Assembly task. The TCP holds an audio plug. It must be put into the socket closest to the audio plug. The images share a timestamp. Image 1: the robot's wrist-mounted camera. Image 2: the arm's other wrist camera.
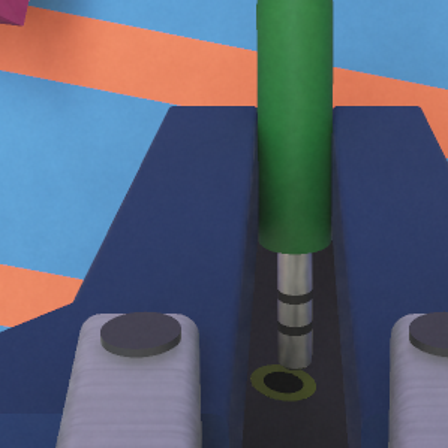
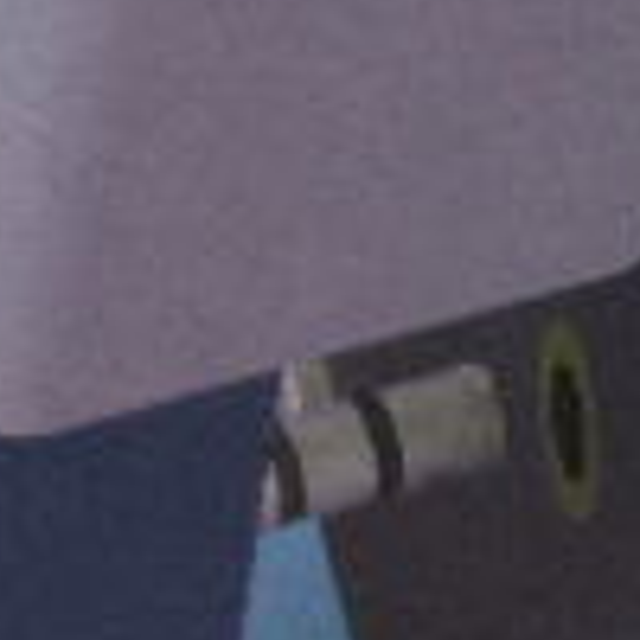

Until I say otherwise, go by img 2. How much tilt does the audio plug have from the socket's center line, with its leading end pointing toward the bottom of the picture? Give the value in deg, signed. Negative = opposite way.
-8

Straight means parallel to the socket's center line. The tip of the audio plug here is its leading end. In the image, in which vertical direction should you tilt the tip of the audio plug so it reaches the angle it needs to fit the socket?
Down
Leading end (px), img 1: (295, 364)
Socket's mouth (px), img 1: (283, 382)
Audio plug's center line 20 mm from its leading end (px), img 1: (295, 183)
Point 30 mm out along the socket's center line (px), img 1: (327, 112)
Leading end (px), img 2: (499, 409)
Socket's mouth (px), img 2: (569, 421)
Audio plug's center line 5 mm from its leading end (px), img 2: (363, 448)
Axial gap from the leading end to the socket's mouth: 2.2 mm
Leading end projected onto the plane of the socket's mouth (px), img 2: (562, 400)
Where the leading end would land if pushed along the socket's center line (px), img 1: (291, 383)
